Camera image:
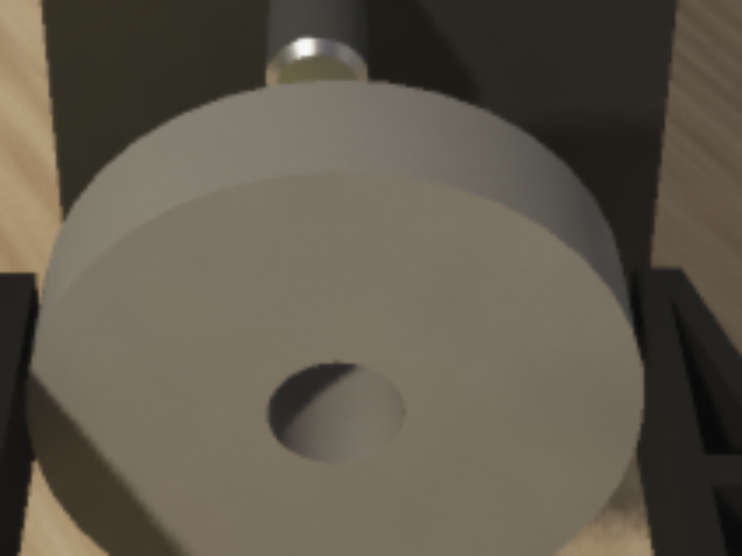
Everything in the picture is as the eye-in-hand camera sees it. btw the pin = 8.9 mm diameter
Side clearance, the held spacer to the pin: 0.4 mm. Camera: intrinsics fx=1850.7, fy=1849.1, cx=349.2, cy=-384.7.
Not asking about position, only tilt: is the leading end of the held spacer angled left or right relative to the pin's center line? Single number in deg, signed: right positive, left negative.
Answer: -1

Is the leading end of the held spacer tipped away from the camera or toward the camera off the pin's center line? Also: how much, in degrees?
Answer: Away, 3°

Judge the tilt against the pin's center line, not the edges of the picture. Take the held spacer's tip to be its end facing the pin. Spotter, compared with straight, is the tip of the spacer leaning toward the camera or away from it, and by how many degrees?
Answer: Away from the camera, 3°
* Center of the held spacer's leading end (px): [334, 310]
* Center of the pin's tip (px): [317, 85]
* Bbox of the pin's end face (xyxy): [276, 54, 357, 116]
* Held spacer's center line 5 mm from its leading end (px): [335, 362]
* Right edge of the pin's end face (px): [357, 85]
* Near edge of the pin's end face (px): [317, 54]
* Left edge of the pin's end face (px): [276, 86]
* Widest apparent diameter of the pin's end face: 81 px
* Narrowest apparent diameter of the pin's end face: 62 px
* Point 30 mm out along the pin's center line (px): [315, 370]
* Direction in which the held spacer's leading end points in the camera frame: [-0.02, -0.42, 0.91]
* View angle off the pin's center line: 42°
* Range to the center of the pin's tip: 16.5 cm
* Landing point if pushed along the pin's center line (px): [333, 85]
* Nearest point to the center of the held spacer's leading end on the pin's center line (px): [315, 310]
